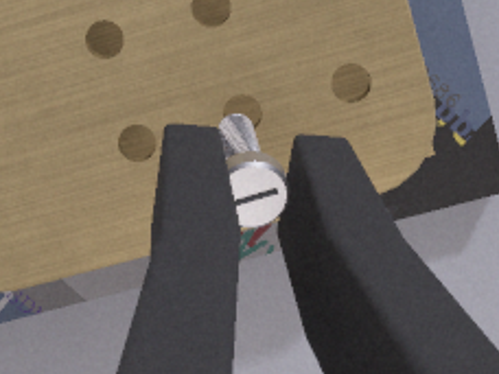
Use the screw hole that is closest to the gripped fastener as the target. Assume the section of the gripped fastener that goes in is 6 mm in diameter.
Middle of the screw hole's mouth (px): x=242, y=113
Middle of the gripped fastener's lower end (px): x=235, y=128
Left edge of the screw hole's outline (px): x=222, y=113
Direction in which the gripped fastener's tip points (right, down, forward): [-0.01, -0.44, 0.90]

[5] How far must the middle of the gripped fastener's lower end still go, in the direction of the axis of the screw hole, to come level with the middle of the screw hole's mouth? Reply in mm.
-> Hard to tell when looking along the axis: probably 0 to 19 mm. A side view would settle it.
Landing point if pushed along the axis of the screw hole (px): x=235, y=121

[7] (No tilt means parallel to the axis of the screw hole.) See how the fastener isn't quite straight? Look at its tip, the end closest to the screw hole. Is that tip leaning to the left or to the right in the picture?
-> Left

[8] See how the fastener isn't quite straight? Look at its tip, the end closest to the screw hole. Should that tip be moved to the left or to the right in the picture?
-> Right

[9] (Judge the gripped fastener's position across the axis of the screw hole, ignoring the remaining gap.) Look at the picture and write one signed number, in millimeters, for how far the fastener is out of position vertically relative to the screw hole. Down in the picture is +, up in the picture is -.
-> +1 mm

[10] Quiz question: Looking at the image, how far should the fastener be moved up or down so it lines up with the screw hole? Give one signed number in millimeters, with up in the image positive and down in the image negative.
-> +1 mm

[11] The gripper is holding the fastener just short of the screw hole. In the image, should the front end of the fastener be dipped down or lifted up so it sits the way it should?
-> down

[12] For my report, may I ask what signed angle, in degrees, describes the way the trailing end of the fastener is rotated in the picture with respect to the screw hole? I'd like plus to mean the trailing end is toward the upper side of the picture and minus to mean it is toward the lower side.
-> -14°
